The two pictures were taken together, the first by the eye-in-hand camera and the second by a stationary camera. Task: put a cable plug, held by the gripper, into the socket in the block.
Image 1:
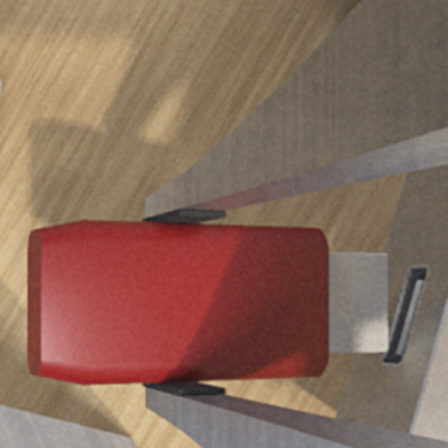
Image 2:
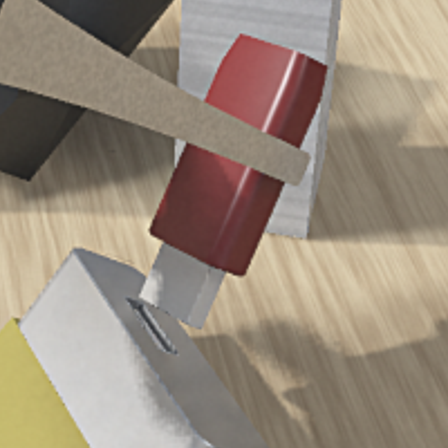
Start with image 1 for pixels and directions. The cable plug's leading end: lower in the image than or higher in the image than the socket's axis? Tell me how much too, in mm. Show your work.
Tip at [380, 302], socket at [405, 315]
Gap along the axis ≈ 4.0 mm
Pushed straight in, it lands at [401, 311]
Its miss has a component of 2.6 px up in the image
Scale that way ≈ 6.61 px/mm
Offset = 2.6 / 6.61 = 0.4 mm
Final answer: 0.4 mm higher

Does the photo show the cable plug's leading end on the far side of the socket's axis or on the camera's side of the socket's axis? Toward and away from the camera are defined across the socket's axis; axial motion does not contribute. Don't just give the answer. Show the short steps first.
Image 1: tip at [380, 302], socket at [405, 315]
Image 2: tip at [169, 313], socket at [151, 325]
Let g be the gap along the axis, d the offset away from image 1's camera, and s the offset downward in image 1
s ≈ -0.4 mm
In image 1 it looks 4.0 mm out along the axis: 0.84 g + 0.55 d = 4.0
In image 2 it looks 1.3 mm across the axis (right is positive): 0.83 d - 0.56 s = 1.3
Solving: g = 3.9 mm, d = 1.3 mm
Final answer: Far side

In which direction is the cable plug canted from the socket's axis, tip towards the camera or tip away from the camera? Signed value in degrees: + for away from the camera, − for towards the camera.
+5
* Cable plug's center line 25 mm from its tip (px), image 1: [229, 302]
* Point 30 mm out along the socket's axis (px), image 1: [233, 246]
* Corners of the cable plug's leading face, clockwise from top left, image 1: [372, 254], [388, 253], [388, 352], [372, 350]
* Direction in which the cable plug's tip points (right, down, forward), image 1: [0.93, 0.00, 0.36]
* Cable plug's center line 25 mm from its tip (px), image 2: [223, 188]
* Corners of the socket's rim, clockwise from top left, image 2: [124, 297], [142, 303], [179, 355], [160, 349]
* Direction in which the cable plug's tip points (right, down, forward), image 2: [-0.39, 0.92, 0.02]
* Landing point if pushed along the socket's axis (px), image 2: [157, 329]

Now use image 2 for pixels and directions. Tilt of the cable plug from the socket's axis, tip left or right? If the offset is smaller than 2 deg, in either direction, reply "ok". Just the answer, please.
Right
